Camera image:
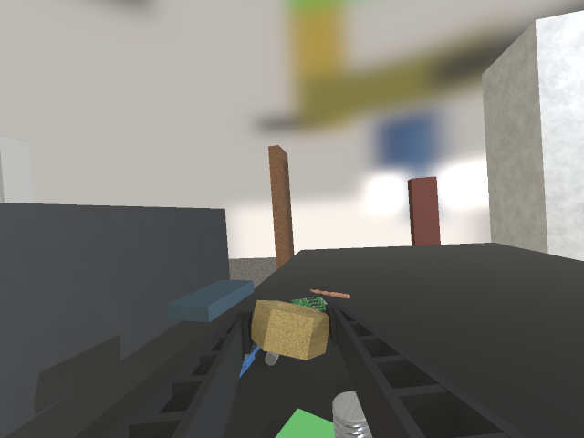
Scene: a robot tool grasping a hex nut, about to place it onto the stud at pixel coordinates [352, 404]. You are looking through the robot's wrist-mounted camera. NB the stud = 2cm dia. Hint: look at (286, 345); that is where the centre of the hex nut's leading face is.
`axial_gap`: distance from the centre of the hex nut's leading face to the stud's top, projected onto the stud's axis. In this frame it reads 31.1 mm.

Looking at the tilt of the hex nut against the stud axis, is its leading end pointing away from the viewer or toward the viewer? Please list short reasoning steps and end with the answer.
Leading end at (286, 345)
10 mm back along its center line: (290, 323)
If it were straight, that would be at (285, 324)
The difference has a component of 2.1 px away from the viewer
At about 0.91 px/mm, that's 2.1 / 0.91 = 2.3 mm
Its top leans asin(2.3 / 10) = 13° that way, so its leading end points toward the viewer
Final answer: Toward
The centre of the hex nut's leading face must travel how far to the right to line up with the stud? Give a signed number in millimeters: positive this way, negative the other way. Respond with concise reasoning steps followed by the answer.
Leading end at (286, 345), stud at (352, 404)
Gap along the axis ≈ 31.1 mm
Pushed straight on, it lands at (291, 409)
Its miss has a component of 62.0 px to the left
Scale that way ≈ 2.11 px/mm
Offset = 62.0 / 2.11 = 29.4 mm
Final answer: +29.4
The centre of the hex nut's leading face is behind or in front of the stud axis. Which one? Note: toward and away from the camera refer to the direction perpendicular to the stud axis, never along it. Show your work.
Leading end at (286, 345), stud at (352, 404)
Gap along the axis ≈ 31.1 mm
Pushed straight on, it lands at (291, 409)
Its miss has a component of 4.2 px toward the viewer
Scale that way ≈ 1.59 px/mm
Offset = 4.2 / 1.59 = 2.6 mm
Final answer: In front
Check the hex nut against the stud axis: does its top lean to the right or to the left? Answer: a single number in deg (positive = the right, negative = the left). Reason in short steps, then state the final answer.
Leading end at (286, 345)
10 mm back along its center line: (290, 323)
If it were straight, that would be at (285, 324)
The difference has a component of 5.0 px to the right
At about 2.08 px/mm, that's 5.0 / 2.08 = 2.4 mm
Its top leans asin(2.4 / 10) = 14° that way, so its leading end points to the left
Final answer: +14
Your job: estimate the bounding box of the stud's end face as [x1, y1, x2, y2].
[333, 391, 372, 419]
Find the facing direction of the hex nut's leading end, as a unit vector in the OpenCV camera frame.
[-0.19, 0.96, -0.20]
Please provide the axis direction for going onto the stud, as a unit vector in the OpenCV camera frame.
[0.07, 1.00, 0.01]
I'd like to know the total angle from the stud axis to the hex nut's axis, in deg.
19
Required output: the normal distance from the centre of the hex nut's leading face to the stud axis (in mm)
29.5
